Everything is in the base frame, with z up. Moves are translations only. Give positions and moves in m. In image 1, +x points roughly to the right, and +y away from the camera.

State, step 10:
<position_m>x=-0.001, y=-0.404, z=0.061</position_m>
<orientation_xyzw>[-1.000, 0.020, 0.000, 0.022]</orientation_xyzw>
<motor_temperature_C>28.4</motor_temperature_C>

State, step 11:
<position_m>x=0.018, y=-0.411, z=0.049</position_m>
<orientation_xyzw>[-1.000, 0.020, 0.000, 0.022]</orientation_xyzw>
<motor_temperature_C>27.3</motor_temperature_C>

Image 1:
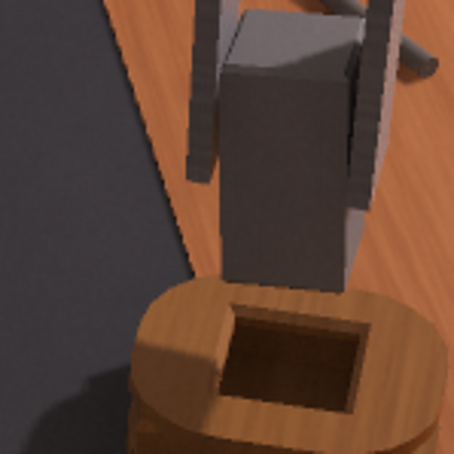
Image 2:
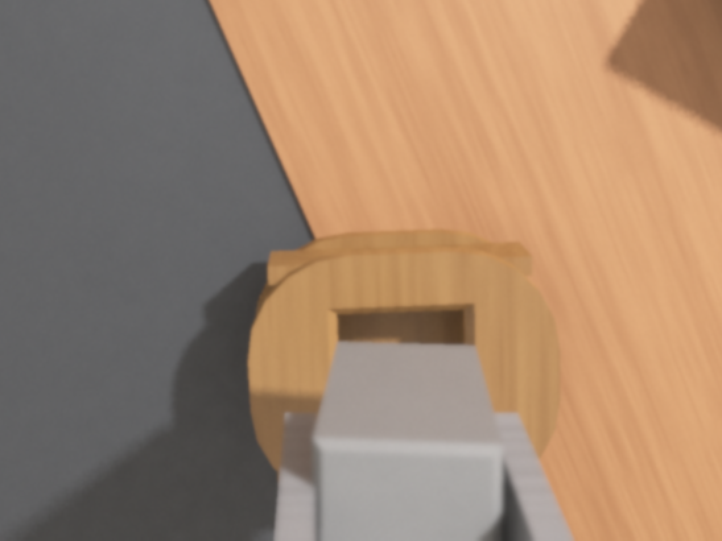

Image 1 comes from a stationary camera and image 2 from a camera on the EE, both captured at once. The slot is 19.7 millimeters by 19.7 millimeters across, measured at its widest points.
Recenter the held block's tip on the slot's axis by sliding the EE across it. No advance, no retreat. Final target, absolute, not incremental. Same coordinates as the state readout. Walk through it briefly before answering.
Now at x=0.018, y=-0.411, z=0.049
Move by x=0.001, y=-0.002, z=0.000
x: 0.018 + 0.001 = 0.019
y: -0.411 - 0.002 = -0.413
z: 0.049 + 0.000 = 0.049
=> x=0.019, y=-0.413, z=0.049
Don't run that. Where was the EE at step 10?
x=-0.001, y=-0.404, z=0.061
